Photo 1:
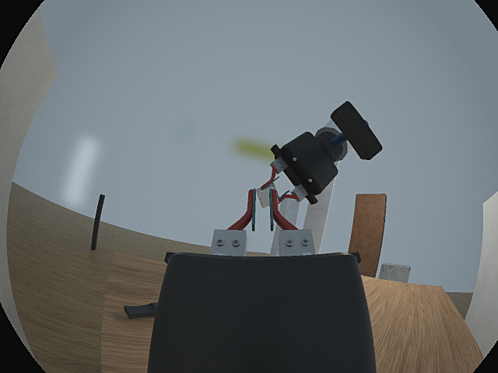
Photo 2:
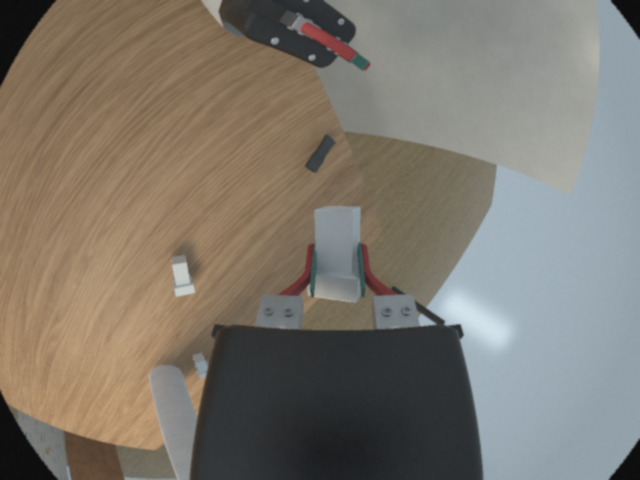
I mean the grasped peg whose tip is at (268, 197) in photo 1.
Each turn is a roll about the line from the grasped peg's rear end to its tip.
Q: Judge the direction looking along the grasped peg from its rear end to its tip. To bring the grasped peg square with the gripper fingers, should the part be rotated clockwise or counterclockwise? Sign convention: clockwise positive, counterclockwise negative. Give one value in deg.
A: 16
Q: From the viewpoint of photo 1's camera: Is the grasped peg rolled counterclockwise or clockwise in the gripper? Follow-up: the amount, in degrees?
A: clockwise, 16°
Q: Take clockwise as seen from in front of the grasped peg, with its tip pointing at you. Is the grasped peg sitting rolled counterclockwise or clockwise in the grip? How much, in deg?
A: clockwise, 16°
